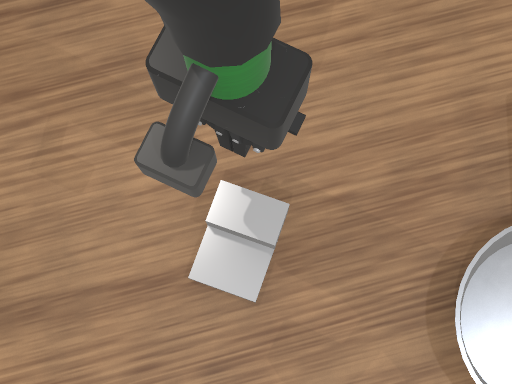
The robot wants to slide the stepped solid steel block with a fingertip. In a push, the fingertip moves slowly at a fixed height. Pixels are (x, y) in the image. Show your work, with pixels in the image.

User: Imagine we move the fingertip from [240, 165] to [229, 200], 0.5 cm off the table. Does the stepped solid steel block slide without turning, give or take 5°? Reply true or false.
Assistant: Center of mass: [243, 229]
Looking along the push, its line passes 1.8 cm right of the center of mass.
Pushing on the right turns it counterclockwise.
Answer: false
